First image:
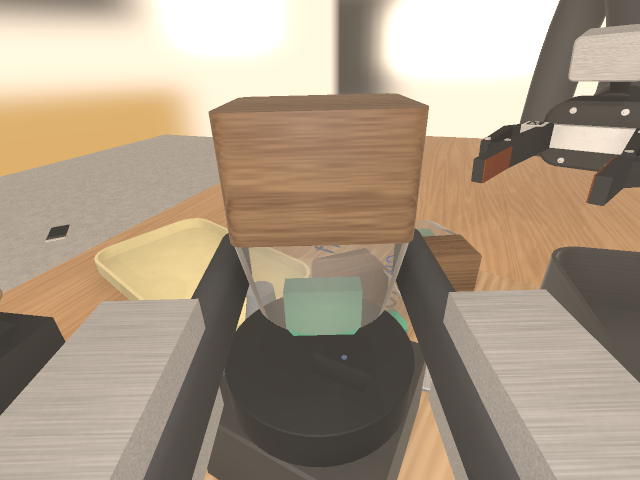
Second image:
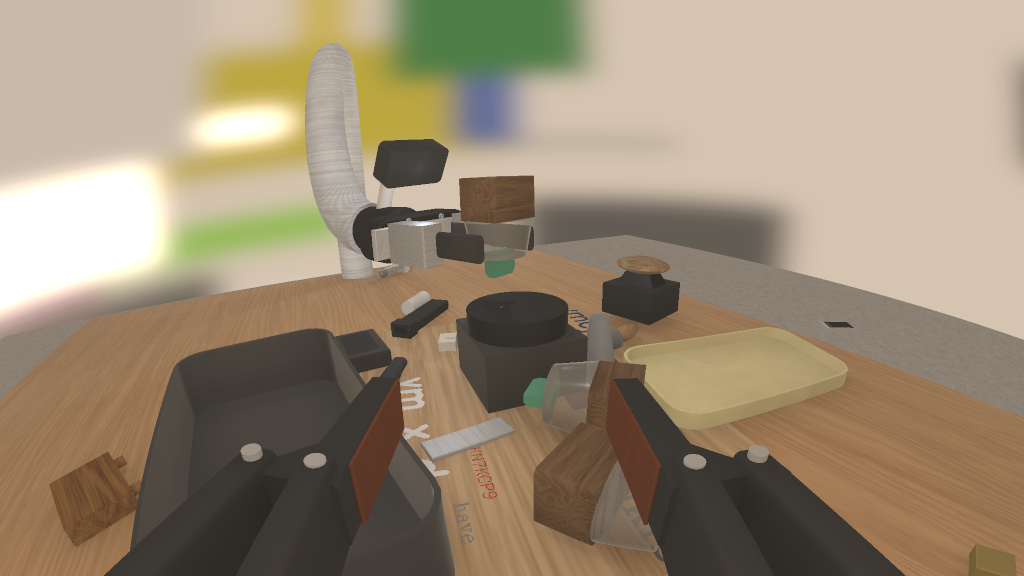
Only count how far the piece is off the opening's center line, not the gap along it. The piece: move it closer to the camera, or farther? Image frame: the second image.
Closer
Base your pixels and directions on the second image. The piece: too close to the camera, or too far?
Too far
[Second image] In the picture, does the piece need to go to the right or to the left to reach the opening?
It needs to go to the left.
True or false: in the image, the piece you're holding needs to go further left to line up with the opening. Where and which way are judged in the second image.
True
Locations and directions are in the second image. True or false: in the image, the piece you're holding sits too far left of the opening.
False
